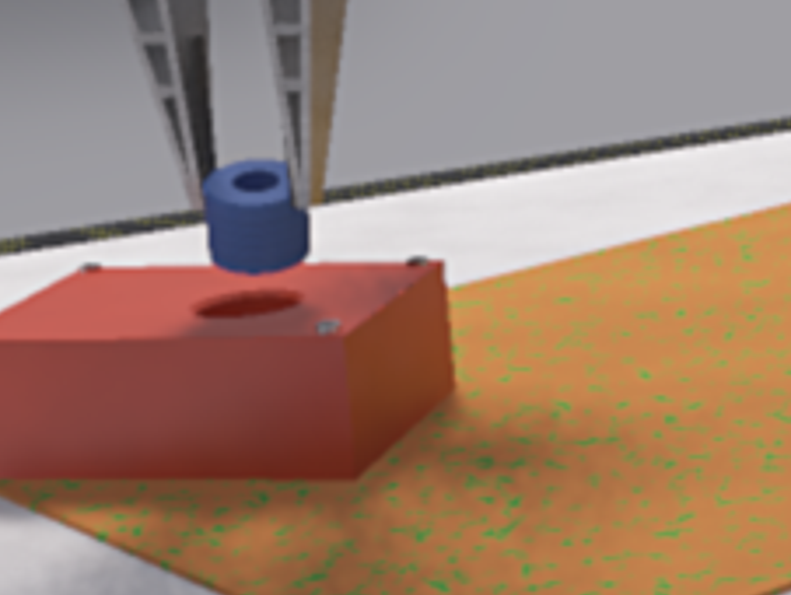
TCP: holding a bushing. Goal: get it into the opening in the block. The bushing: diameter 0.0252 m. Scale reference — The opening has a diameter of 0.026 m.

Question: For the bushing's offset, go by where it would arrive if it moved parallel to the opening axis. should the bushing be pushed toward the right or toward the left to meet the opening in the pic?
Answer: toward the left
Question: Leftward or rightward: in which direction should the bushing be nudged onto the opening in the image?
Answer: Leftward
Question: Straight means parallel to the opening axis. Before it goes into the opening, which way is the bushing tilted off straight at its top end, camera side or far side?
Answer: Camera side
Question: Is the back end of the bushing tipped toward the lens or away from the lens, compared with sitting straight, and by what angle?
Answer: Toward the lens, 17°
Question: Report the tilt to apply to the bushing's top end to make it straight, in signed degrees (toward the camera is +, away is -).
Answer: -17°
